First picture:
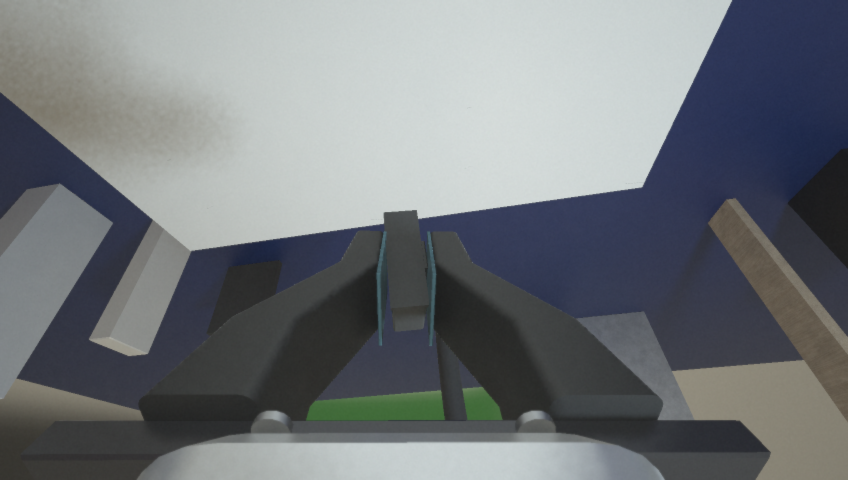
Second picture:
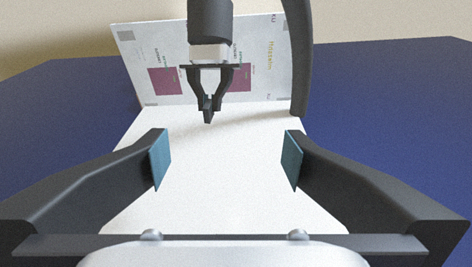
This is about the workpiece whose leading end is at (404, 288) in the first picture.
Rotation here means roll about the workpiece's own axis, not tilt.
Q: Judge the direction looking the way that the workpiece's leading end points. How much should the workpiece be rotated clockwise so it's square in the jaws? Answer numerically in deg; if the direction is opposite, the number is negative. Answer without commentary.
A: 6

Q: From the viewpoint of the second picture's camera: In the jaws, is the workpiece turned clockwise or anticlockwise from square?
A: Clockwise

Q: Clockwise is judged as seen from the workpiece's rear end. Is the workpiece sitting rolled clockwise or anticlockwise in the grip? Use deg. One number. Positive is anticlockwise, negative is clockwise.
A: 6

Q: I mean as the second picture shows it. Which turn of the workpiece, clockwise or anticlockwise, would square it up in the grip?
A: Anticlockwise
